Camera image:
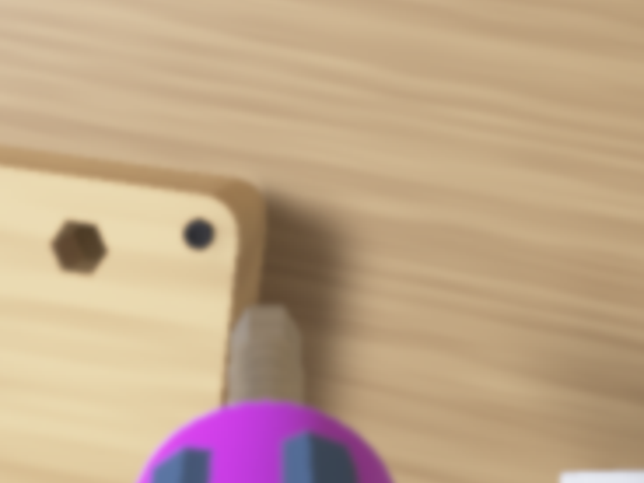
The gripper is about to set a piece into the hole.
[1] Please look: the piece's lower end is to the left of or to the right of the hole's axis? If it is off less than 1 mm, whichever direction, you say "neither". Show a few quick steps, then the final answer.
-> Tip at [265, 331], hole at [79, 248]
Gap along the axis ≈ 31.7 mm
Pushed straight in, it lands at [312, 279]
Its miss has a component of 233.7 px to the right
Scale that way ≈ 6.78 px/mm
Offset = 233.7 / 6.78 = 34.5 mm
So: Right
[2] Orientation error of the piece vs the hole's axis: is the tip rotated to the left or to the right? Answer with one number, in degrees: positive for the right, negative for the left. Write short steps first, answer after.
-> Tip at [265, 331]
30 mm back along its center line: [265, 457]
If it were straight, that would be at [203, 400]
The difference has a component of 59.9 px to the right
At about 9.8 px/mm, that's 59.9 / 9.8 = 6.1 mm
Its back end leans asin(6.1 / 30) = 12° that way, so its tip points to the left
So: -12
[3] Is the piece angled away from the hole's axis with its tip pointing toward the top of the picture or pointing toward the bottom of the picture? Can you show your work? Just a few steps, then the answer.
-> Tip at [265, 331]
30 mm back along its center line: [265, 457]
If it were straight, that would be at [203, 400]
The difference has a component of 57.5 px toward the bottom of the picture
At about 9.74 px/mm, that's 57.5 / 9.74 = 5.9 mm
Its back end leans asin(5.9 / 30) = 11° that way, so its tip points toward the top of the picture
So: Up
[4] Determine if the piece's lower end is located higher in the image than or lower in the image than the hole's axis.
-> Lower
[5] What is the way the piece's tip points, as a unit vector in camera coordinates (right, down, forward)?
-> [0.00, -0.32, 0.95]
